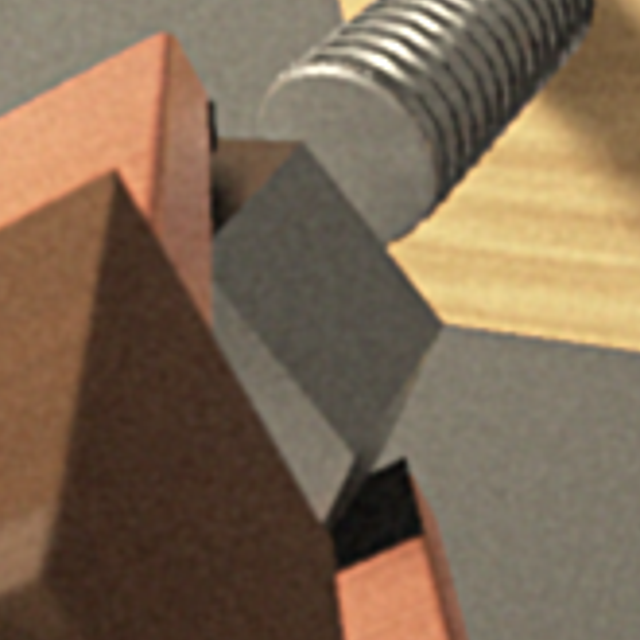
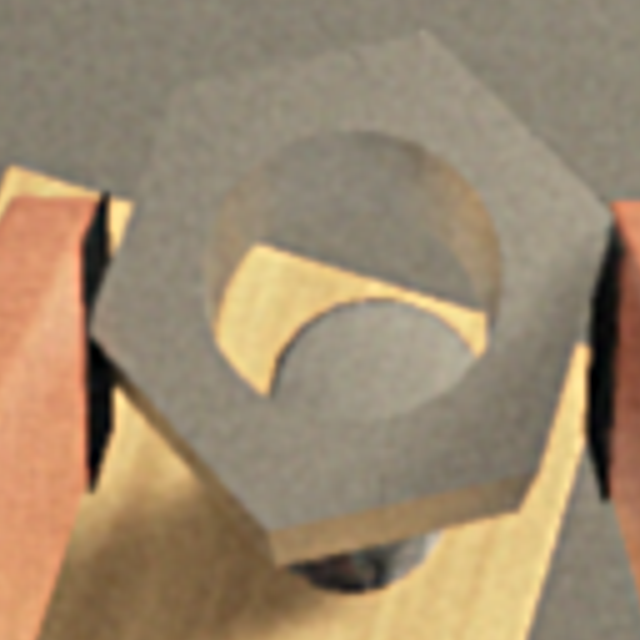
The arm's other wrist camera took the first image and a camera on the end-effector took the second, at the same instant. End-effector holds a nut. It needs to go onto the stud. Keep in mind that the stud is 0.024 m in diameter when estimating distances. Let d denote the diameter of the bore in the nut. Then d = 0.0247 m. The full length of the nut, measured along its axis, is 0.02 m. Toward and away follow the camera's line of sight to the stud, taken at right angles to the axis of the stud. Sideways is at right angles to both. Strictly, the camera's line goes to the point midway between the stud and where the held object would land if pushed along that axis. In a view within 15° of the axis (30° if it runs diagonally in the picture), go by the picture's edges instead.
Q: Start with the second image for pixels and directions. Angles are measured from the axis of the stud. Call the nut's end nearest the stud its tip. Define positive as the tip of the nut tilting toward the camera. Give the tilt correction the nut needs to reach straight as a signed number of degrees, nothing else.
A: 3
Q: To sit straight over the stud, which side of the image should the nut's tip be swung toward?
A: Left
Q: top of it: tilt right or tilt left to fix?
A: right
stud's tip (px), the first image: [340, 160]
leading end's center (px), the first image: [249, 299]
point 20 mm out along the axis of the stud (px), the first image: [247, 250]
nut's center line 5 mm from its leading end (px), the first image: [225, 327]
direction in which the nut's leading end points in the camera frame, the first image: [0.51, -0.53, 0.68]
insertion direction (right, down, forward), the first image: [0.56, -0.49, 0.66]
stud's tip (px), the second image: [380, 402]
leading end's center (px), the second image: [351, 336]
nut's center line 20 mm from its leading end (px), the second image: [352, 274]
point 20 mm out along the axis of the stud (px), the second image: [394, 346]
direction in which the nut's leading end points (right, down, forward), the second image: [0.08, 0.37, 0.93]
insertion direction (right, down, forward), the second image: [0.03, 0.40, 0.92]
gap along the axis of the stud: 23.0 mm
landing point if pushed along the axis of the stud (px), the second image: [340, 401]
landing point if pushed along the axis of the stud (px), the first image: [356, 192]
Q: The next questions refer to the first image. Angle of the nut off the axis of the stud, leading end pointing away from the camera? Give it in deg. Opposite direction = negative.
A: 1
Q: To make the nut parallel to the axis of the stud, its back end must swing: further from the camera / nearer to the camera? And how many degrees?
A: further, 1 degree
